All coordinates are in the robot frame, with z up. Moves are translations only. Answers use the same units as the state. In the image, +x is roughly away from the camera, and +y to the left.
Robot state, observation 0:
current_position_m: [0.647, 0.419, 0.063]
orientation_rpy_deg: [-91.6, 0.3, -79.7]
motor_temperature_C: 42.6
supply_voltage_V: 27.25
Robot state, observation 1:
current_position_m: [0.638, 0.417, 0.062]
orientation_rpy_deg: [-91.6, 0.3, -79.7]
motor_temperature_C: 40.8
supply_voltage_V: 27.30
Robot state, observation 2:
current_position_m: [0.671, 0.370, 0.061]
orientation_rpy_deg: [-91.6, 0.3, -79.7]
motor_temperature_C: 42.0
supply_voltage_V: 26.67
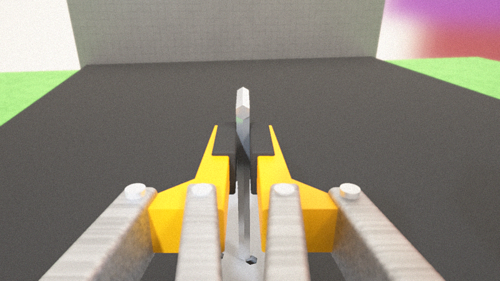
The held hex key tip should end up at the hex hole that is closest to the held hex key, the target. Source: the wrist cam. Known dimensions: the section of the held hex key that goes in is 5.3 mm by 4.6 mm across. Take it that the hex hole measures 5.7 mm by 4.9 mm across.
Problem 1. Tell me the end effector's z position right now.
0.061 m
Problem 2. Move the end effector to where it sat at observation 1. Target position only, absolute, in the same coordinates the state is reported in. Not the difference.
[0.638, 0.417, 0.062]
